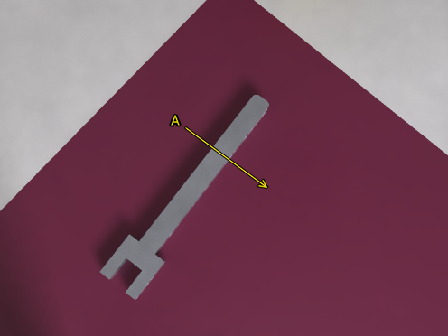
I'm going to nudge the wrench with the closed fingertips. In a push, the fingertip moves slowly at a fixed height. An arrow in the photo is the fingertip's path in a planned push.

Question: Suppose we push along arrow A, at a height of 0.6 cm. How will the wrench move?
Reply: It slides, and turns clockwise by about 35° (seen from above).
